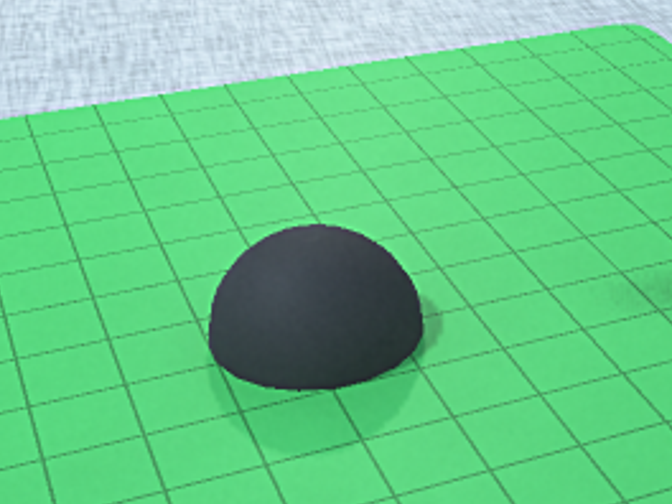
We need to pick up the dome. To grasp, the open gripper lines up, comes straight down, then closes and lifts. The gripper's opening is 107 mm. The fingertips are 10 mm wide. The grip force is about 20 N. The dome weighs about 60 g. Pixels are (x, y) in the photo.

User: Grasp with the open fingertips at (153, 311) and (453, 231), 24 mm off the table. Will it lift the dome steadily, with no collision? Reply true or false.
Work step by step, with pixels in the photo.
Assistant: Way in: clear.
The fingers overlap it by 12 mm from their tips.
They meet a corner or a slope.
That's too steep for friction to hold.
Answer: false
